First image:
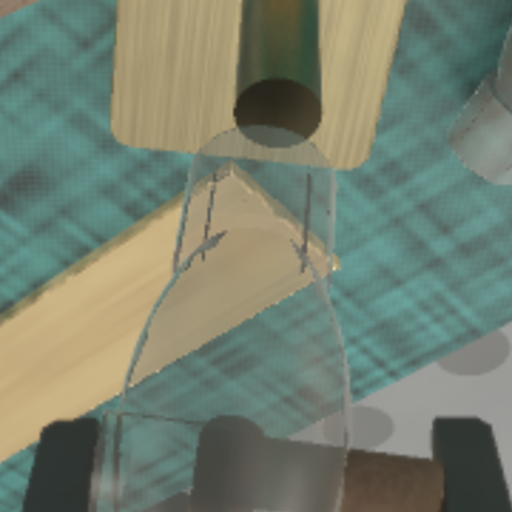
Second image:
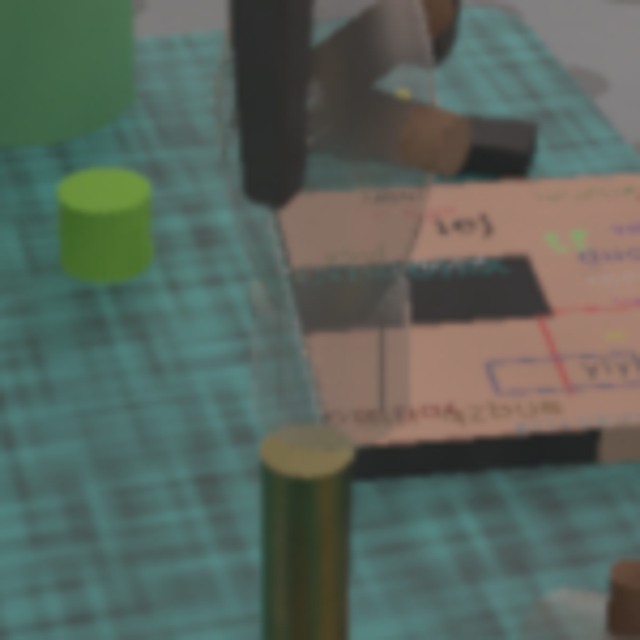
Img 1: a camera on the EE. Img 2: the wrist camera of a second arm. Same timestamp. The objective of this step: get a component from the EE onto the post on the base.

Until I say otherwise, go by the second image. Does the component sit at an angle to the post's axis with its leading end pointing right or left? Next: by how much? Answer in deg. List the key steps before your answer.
Leading end at (331, 405)
30 mm back along its center line: (327, 159)
If it were straight, that would be at (334, 151)
The difference has a component of 7.0 px left
At about 10.13 px/mm, that's 7.0 / 10.13 = 0.7 mm
Its tail end leans asin(0.7 / 30) = 1° that way, so its leading end points right
=> Right, 1 deg

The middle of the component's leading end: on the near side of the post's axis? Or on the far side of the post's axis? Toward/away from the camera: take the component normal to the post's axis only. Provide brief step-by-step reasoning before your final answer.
The second image: leading end at (331, 405), post at (306, 449)
The first image: leading end at (262, 182), post at (277, 113)
Let g be the gap along the axis, d the offset away from the second image's camera, and s the offset to the right in the second image
s ≈ 2.6 mm
In the second image it looks 4.7 mm out along the axis: 0.82 g + 0.57 d = 4.7
In the first image it looks -1.6 mm across the axis (right is positive): 0.9 d + 0.44 s = -1.6
Solving: g = 7.9 mm, d = -3.0 mm
=> Near side

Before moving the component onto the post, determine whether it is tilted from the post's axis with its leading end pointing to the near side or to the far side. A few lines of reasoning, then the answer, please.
Leading end at (331, 405)
30 mm back along its center line: (327, 159)
If it were straight, that would be at (334, 151)
The difference has a component of 7.0 px to the near side
At about 4.69 px/mm, that's 7.0 / 4.69 = 1.5 mm
Its tail end leans asin(1.5 / 30) = 3° that way, so its leading end points to the far side
=> Far side
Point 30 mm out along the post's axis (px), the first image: (274, 304)
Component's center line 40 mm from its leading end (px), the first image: (228, 478)
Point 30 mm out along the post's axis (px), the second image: (308, 205)
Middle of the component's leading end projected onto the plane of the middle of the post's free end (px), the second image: (330, 466)
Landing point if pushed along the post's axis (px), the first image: (263, 138)
